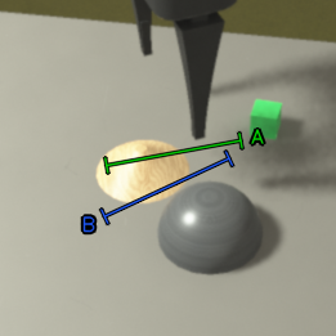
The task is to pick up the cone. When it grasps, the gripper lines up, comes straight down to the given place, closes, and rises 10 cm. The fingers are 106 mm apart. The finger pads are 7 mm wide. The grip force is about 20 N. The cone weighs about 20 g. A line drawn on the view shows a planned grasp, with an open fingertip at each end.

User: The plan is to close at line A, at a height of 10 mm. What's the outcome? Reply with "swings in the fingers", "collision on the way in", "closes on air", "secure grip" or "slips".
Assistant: slips
